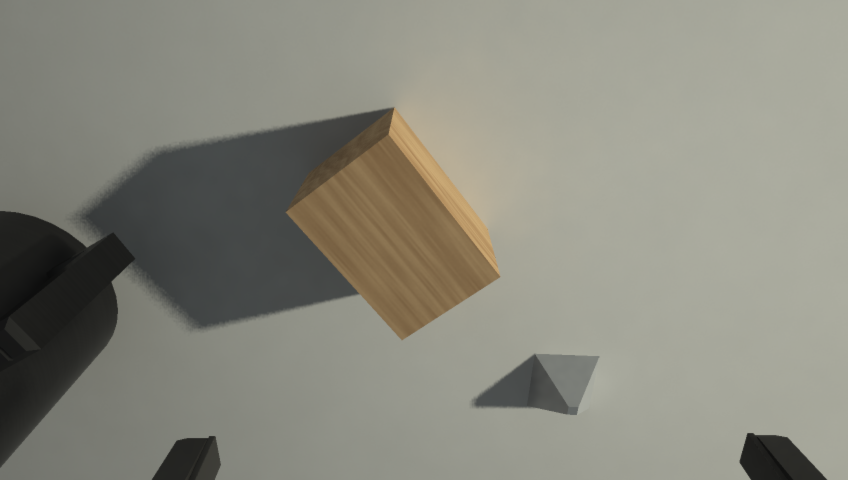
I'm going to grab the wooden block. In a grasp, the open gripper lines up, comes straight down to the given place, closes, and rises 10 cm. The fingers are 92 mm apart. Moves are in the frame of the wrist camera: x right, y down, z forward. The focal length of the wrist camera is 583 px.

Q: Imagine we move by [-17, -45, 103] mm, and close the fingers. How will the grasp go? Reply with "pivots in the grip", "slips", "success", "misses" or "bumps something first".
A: success
